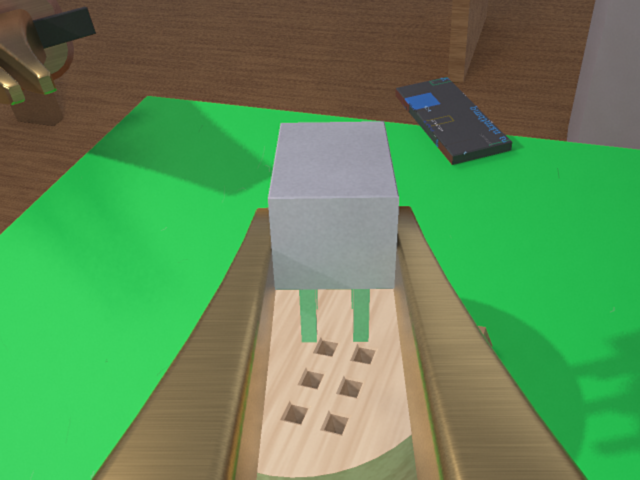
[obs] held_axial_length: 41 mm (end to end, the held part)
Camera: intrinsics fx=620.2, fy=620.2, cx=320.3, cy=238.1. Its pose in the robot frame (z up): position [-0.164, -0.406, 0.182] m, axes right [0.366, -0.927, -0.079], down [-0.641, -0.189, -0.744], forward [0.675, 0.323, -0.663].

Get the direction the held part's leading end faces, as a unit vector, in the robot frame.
[-0.16, 0.00, -0.99]
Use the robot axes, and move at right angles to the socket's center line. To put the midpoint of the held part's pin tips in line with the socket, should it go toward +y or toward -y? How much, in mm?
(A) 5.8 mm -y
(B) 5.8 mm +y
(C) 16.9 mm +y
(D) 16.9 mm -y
B
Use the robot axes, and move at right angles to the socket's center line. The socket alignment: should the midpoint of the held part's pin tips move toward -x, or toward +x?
-x
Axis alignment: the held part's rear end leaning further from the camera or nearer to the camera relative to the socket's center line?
further
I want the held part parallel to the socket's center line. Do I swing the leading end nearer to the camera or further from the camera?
further
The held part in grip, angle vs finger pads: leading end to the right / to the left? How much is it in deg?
0°
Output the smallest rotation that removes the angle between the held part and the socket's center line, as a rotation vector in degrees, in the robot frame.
[-6, -9, 1]
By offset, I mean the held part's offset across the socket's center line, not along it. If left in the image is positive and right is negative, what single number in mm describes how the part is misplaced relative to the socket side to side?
-5.9 mm
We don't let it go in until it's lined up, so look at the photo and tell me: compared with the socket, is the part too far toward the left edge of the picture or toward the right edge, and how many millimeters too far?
Toward the right edge, 5.9 mm
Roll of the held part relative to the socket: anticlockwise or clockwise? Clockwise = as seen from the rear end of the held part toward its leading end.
anticlockwise
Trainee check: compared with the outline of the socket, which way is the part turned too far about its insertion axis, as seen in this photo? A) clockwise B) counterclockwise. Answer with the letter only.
B
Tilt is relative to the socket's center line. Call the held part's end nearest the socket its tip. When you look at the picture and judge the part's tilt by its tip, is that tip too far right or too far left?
The tip is too far left.
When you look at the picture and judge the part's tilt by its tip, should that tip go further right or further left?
The tip should go further right.
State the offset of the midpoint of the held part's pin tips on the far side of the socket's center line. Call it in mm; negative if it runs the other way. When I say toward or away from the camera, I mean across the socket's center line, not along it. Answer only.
-1.7
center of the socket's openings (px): (331, 382)
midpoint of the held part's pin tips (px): (334, 304)
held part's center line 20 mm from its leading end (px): (333, 237)
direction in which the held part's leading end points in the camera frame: [0.02, 0.84, 0.54]
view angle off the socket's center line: 38°
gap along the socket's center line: 31.6 mm
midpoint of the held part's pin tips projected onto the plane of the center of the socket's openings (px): (352, 382)
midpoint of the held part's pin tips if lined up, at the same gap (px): (310, 305)
